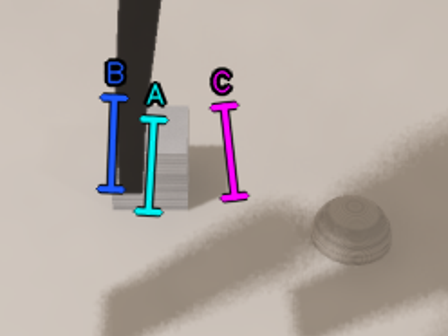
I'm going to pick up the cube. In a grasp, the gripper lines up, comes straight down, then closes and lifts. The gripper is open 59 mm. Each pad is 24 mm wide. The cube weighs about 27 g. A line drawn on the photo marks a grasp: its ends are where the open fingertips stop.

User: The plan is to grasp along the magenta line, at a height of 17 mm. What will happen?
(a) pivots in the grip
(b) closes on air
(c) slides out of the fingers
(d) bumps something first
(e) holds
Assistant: b
